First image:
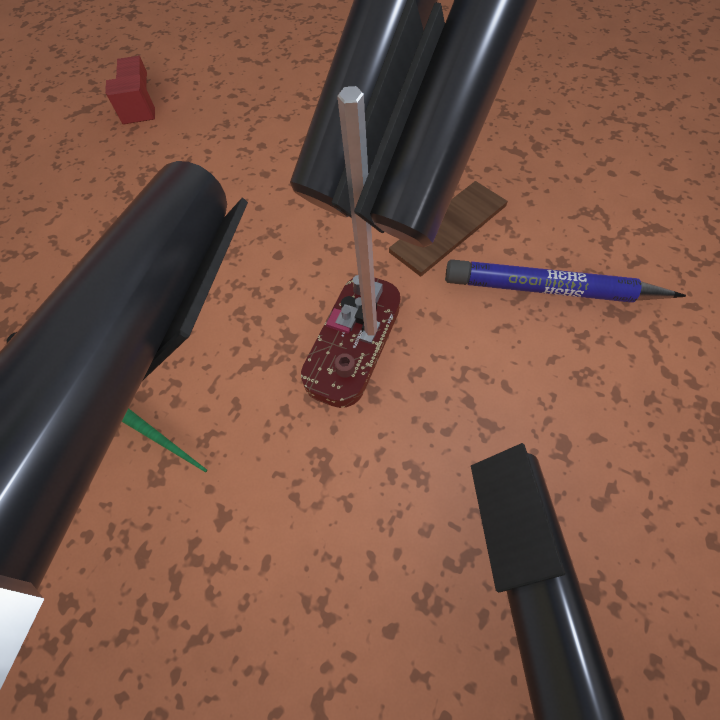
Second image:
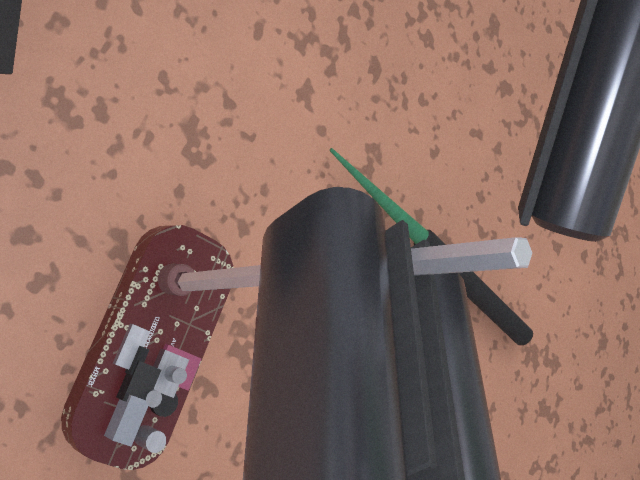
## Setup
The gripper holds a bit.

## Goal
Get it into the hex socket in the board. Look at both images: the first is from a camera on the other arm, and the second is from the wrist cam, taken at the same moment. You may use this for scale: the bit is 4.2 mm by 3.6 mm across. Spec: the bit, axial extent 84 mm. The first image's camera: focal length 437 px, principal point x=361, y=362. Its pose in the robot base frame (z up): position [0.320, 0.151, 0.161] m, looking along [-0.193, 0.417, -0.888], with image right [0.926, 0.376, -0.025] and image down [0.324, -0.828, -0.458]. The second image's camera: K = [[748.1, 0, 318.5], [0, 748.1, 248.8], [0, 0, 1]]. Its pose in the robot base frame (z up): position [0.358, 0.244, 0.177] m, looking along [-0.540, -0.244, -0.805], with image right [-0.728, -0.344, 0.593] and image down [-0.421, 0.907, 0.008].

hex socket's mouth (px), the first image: x=344, y=361
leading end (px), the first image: x=371, y=330
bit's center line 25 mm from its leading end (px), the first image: x=367, y=291
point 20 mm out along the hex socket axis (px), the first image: x=340, y=334
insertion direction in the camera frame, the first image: [0.02, 0.46, 0.89]
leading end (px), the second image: x=186, y=282
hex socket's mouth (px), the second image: x=182, y=280
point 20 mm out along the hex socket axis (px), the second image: x=223, y=283
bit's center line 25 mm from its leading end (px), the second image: x=252, y=276
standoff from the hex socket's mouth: 22.5 mm
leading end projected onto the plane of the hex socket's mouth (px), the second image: x=142, y=278
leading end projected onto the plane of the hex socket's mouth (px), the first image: x=371, y=361

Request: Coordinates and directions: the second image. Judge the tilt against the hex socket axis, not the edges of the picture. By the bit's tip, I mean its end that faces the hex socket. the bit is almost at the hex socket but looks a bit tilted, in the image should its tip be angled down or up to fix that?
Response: its tip should be angled up.

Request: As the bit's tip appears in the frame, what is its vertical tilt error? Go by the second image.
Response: Tip tilted down

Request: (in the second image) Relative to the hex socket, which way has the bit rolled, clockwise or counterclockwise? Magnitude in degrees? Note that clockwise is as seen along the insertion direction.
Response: clockwise, 7°

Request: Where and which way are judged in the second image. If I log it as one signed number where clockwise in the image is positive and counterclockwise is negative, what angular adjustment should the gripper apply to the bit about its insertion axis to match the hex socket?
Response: -7°

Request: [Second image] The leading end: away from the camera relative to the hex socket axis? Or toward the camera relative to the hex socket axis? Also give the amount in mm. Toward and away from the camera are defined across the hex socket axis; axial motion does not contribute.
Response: toward, 10.3 mm

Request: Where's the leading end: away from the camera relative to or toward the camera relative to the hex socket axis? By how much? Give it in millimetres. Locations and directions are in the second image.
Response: toward, 10.3 mm

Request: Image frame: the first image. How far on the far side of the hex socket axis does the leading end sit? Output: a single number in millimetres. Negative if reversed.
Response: -0.9
